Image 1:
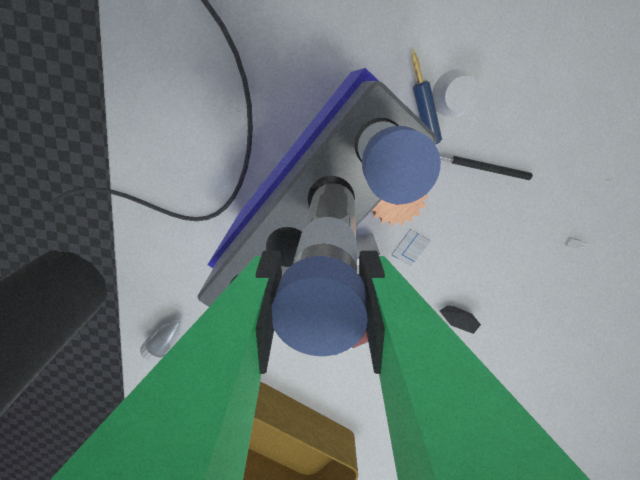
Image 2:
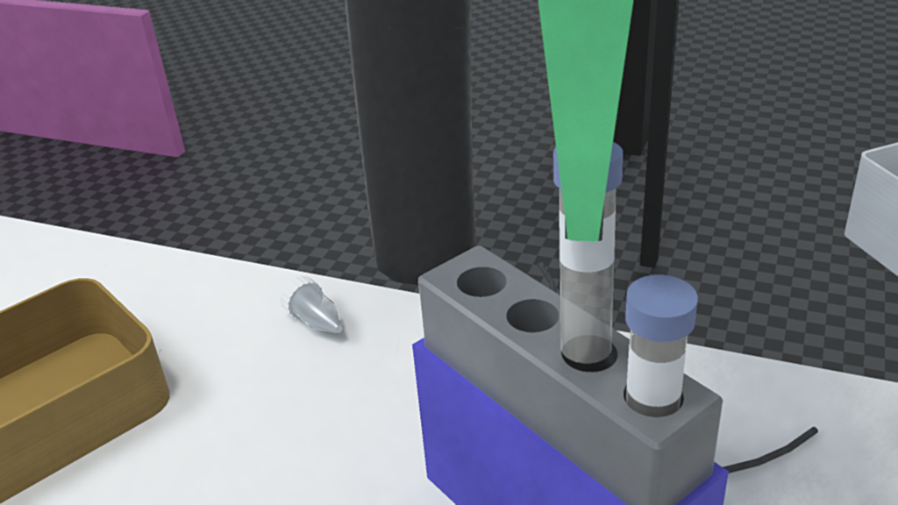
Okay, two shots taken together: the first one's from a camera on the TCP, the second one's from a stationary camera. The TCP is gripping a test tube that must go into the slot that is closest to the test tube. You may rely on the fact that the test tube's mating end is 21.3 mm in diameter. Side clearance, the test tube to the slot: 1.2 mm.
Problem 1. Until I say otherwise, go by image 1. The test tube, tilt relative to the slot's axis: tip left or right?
Right
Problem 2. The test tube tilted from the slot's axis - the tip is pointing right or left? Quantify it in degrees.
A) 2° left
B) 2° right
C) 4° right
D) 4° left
C
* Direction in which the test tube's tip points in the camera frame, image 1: [0.08, -0.42, 0.90]
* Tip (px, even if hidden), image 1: (333, 203)
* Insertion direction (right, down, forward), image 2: [0.06, 0.82, 0.57]
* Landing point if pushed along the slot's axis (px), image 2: (585, 354)
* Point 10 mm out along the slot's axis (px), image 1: (331, 205)
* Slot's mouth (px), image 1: (331, 199)
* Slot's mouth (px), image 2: (589, 353)
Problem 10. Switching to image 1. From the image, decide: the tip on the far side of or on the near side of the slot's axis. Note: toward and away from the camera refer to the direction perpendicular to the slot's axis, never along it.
Far side
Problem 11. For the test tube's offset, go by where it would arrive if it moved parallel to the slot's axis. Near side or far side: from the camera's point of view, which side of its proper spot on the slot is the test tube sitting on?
Far side
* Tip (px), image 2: (586, 349)
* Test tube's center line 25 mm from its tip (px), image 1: (330, 222)
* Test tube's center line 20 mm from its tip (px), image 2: (586, 310)
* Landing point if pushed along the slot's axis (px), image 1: (333, 201)
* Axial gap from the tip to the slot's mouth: 2.8 mm
